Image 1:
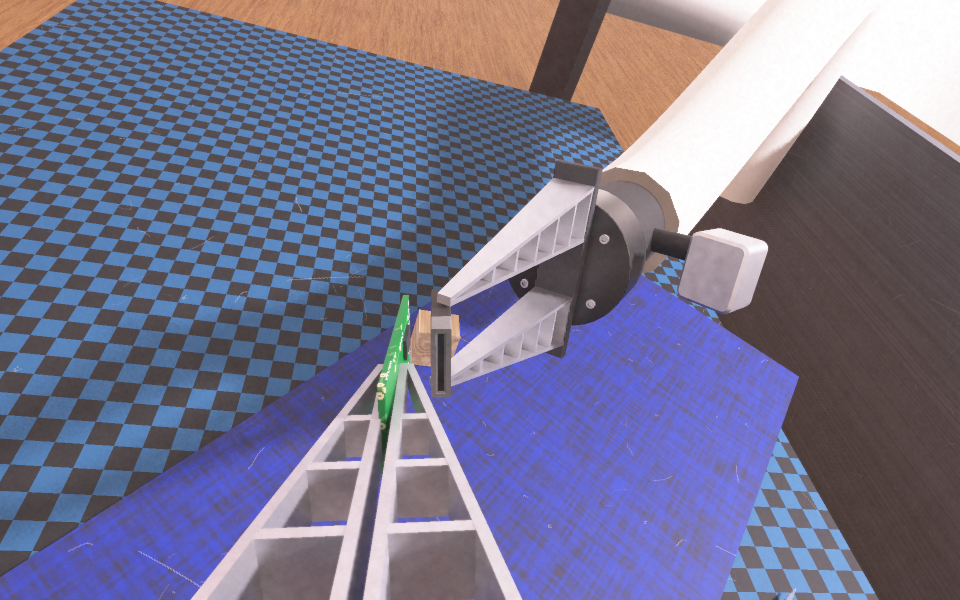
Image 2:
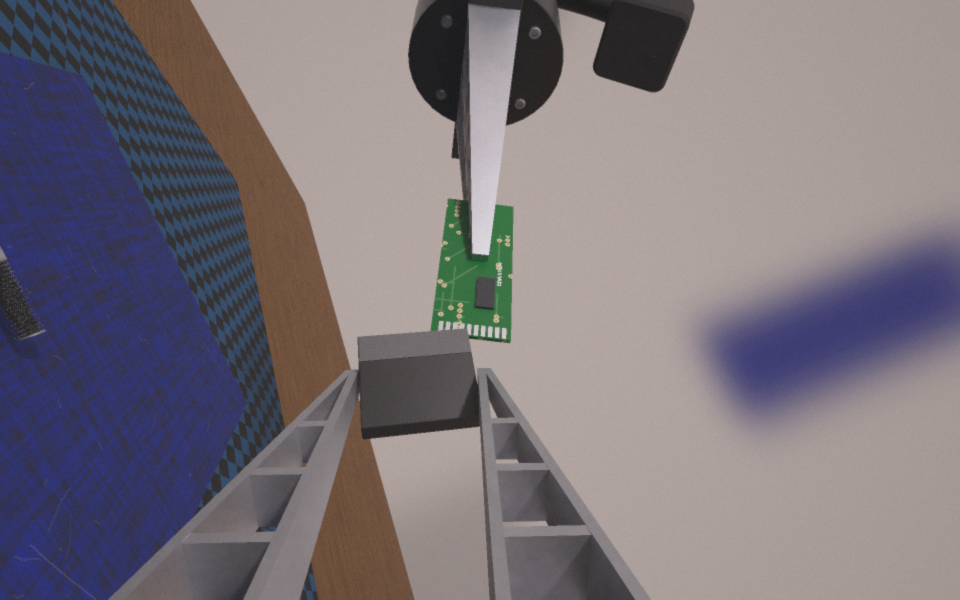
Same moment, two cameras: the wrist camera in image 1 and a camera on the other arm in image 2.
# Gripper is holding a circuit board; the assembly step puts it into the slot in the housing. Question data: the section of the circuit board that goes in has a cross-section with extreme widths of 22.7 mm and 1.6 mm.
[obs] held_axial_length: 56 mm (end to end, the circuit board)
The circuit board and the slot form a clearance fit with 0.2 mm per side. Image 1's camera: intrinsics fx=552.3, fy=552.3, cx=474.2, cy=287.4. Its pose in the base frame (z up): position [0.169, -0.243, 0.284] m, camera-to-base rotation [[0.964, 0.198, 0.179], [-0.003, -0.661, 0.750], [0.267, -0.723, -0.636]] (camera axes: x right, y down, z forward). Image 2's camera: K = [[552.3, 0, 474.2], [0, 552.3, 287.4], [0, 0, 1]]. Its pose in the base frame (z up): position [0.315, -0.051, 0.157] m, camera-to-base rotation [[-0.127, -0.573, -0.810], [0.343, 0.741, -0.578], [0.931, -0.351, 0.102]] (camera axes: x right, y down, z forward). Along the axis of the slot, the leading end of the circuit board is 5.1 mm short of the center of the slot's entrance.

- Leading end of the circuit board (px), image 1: (407, 331)
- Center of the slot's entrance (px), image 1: (440, 364)
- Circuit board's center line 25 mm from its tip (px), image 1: (398, 369)
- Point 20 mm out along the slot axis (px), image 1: (441, 408)
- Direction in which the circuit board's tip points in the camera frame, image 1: [-0.03, -0.31, 0.95]
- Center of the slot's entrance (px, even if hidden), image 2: (413, 339)
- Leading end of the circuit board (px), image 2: (470, 337)
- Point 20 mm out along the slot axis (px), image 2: (406, 277)
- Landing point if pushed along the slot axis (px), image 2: (473, 353)
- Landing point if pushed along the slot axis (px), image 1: (408, 321)
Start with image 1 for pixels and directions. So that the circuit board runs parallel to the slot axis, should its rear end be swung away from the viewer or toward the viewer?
Away
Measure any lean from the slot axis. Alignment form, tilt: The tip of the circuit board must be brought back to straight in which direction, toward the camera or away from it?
The tip must be brought back 12.5° toward the camera.
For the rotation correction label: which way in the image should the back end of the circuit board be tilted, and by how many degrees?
Right, 2.2°
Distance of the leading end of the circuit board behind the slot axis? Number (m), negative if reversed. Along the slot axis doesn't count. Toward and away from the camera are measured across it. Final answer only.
-0.0162
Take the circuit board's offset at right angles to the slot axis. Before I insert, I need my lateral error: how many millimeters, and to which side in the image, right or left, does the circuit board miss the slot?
10.6 mm, left
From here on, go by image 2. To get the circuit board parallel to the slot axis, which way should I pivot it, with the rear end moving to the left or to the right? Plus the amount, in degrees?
12.2 deg left
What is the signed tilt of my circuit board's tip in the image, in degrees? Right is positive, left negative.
-12.2°
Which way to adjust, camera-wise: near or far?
Near.
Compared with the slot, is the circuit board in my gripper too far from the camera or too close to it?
It's too far from the camera.
